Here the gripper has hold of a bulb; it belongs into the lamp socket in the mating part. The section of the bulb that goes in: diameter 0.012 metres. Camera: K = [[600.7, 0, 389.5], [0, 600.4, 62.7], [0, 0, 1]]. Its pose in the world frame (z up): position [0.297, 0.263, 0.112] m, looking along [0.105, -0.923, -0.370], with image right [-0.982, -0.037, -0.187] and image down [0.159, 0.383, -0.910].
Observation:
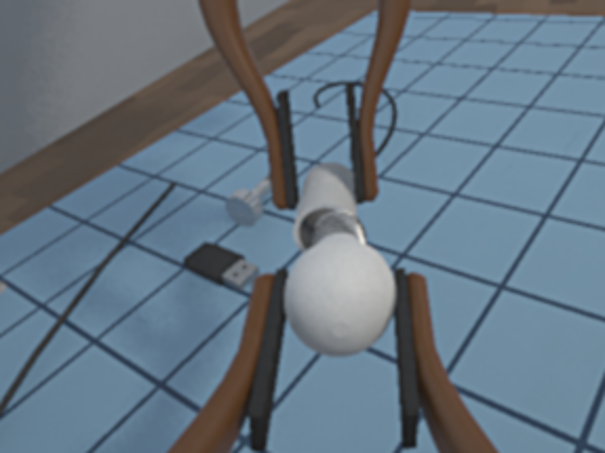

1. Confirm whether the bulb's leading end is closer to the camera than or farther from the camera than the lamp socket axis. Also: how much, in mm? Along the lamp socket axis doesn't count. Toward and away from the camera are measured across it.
5.2 mm closer
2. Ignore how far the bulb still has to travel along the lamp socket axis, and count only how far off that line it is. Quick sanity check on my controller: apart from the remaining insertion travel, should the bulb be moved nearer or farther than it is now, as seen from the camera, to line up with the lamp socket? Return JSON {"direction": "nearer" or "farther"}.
{"direction": "farther"}
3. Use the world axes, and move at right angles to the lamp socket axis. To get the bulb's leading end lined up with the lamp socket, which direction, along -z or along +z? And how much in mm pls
3.9 mm -z
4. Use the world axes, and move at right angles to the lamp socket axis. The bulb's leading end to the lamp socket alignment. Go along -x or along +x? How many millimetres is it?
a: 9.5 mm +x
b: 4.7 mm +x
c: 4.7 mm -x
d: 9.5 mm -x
b
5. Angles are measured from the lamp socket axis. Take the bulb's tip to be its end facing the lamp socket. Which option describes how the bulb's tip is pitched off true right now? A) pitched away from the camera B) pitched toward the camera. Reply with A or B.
A
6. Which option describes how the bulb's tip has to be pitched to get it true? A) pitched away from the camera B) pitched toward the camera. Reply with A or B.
B
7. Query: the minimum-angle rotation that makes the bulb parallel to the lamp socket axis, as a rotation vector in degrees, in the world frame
[-2, 0, -3]
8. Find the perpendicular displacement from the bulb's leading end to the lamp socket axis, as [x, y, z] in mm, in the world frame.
[4.7, 1.1, -3.9]
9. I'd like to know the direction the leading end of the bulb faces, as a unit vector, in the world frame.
[0.16, -0.97, -0.18]
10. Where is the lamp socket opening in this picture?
(324, 232)
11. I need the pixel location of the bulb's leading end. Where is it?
(339, 233)
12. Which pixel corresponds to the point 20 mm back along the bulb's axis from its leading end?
(340, 281)
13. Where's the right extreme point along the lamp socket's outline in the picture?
(351, 234)
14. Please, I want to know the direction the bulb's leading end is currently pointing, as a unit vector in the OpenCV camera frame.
[-0.09, -0.18, 0.98]
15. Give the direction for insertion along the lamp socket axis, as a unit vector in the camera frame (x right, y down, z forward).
[-0.05, -0.23, 0.97]
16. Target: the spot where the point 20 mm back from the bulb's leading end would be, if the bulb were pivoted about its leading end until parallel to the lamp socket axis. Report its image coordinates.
(335, 285)
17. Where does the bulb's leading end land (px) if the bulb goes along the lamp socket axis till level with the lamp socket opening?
(340, 213)
